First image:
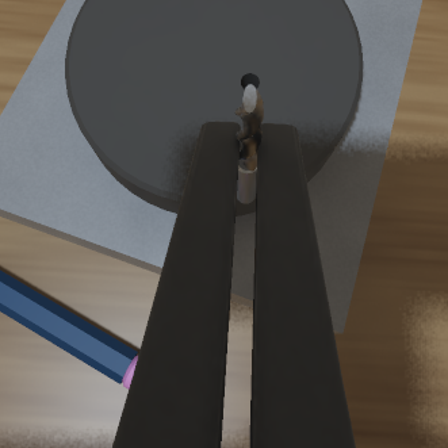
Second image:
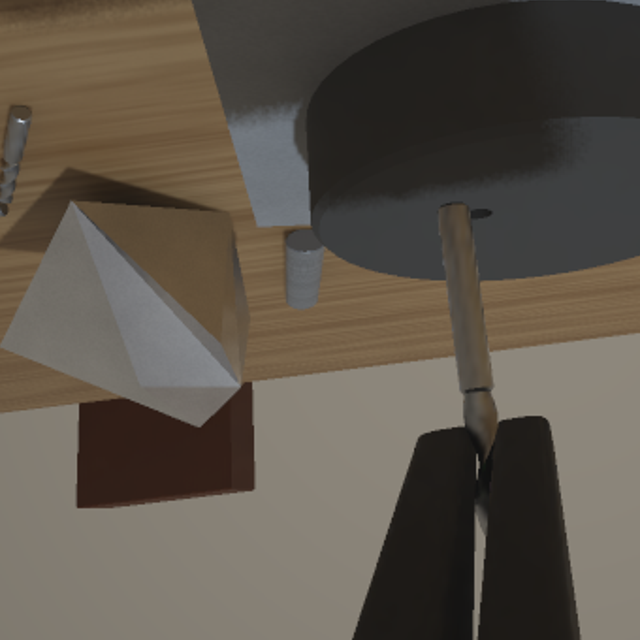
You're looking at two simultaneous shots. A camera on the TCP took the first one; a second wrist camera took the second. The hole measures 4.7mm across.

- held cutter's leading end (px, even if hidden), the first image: (246, 194)
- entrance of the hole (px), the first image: (250, 82)
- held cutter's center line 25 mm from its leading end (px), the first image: (247, 159)
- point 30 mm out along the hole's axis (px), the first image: (256, 28)
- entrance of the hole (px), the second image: (478, 213)
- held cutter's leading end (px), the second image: (452, 206)
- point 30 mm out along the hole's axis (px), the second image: (497, 396)
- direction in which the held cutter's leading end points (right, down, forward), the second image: [-0.15, -0.96, 0.24]
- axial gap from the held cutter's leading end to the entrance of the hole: 9 mm
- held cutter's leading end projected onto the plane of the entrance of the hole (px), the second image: (446, 143)
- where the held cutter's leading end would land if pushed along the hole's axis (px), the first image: (244, 202)
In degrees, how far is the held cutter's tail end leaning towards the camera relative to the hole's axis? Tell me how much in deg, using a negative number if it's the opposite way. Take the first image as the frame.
-2
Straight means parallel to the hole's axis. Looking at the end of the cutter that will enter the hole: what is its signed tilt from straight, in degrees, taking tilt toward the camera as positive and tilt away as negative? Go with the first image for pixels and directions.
2°
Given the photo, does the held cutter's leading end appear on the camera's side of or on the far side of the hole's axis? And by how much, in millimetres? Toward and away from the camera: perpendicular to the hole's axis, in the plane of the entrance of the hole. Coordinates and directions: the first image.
29 mm to the camera's side
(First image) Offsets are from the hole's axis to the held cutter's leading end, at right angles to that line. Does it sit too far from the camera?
No.
